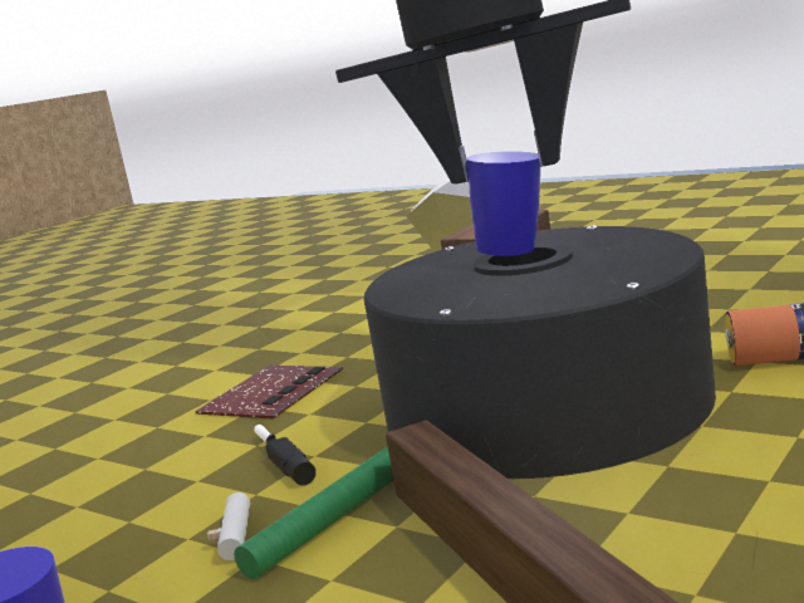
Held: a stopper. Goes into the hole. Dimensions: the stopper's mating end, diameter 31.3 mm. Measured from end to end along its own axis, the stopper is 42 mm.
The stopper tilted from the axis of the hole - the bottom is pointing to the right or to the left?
left
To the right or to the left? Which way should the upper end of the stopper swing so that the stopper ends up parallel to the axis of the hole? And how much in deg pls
left, 6.8°
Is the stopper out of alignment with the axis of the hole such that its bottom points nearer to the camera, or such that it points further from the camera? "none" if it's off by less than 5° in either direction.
none
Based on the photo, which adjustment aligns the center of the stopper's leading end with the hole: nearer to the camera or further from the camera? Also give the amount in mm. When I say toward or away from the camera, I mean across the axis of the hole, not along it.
Can't tell exactly from this view: somewhere between 7.0 mm nearer and 4.0 mm further. A closer look or another angle would help.
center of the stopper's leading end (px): (505, 248)
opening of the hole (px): (522, 256)
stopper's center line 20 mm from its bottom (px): (504, 205)
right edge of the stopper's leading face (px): (534, 247)
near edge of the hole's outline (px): (523, 264)
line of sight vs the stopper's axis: 75.8°
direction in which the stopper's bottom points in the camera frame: [0.05, 0.95, 0.30]
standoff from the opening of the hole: 4.4 mm
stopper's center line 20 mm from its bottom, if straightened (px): (499, 206)
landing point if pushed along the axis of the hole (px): (506, 257)
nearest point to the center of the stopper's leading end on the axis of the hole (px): (520, 247)
